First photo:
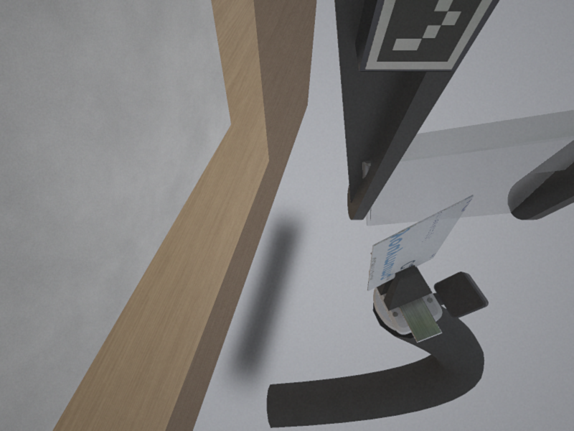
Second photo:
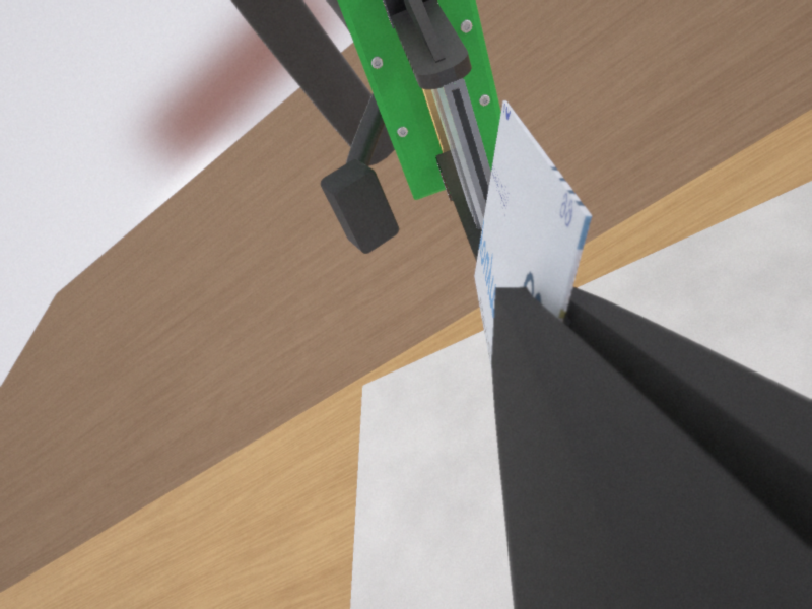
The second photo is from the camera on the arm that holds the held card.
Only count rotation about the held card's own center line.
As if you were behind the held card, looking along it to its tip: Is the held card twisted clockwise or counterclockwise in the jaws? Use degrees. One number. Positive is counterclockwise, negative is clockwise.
-5
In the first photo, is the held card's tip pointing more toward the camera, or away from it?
Toward
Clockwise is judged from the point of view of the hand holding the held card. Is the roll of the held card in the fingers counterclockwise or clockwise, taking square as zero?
Clockwise
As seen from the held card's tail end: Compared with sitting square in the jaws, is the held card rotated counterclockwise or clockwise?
Clockwise
